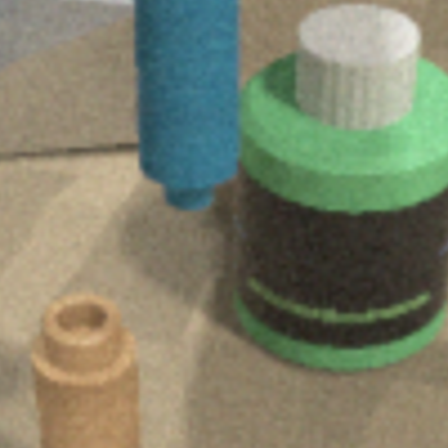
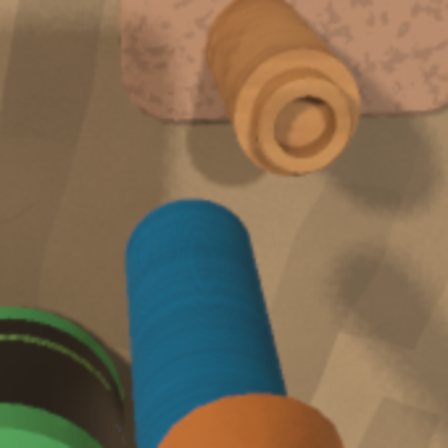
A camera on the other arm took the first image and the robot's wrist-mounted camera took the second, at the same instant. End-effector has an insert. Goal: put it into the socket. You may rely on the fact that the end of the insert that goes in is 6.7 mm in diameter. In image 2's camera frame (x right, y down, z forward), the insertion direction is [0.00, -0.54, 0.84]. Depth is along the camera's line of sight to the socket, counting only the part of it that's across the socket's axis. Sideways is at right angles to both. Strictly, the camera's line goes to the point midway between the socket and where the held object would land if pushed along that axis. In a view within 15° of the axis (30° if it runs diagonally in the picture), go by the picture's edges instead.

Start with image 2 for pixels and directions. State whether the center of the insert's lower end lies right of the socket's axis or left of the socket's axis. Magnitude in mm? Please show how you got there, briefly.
Tip at [184, 233], socket at [305, 128]
Gap along the axis ≈ 15.3 mm
Pushed straight in, it lands at [175, 188]
Its miss has a component of 143.1 px left
Scale that way ≈ 8.67 px/mm
Offset = 143.1 / 8.67 = 16.5 mm
Final answer: 16.5 mm left
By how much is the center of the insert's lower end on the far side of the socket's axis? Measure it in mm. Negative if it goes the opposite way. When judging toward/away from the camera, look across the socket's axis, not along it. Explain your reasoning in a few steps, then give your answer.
Image 2: tip at [184, 233], socket at [305, 128]
Image 1: tip at [189, 199], socket at [81, 316]
Let g be the gap along the axis, d the offset away from image 2's camera, and s the offset to the right in image 2
s ≈ -16.5 mm
In image 2 it looks 2.0 mm out along the axis: 0.32 g + 0.93 d + 0.18 s = 2.0
In image 1 it looks 14.7 mm out along the axis: 0.77 g + 0.61 d - 0.17 s = 14.7
Solving: g = 15.4 mm, d = 0.0 mm
Final answer: 0.0
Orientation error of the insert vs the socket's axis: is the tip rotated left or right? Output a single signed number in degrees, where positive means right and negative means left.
+3
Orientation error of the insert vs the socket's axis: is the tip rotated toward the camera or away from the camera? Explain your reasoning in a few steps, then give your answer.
If it were straight, the insert would be seen about 21° from end-on
It's seen about 29° from end-on
Its tail end leans 29 - 21 = 8° away from the camera, so its tip points toward the camera
Final answer: toward
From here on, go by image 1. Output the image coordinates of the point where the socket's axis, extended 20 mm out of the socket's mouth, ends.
[71, 198]
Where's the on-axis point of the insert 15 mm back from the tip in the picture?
[187, 95]
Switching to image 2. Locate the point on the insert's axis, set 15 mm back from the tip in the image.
[196, 308]
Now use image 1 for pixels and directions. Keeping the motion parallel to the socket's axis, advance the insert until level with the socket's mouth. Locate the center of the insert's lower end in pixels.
[190, 288]
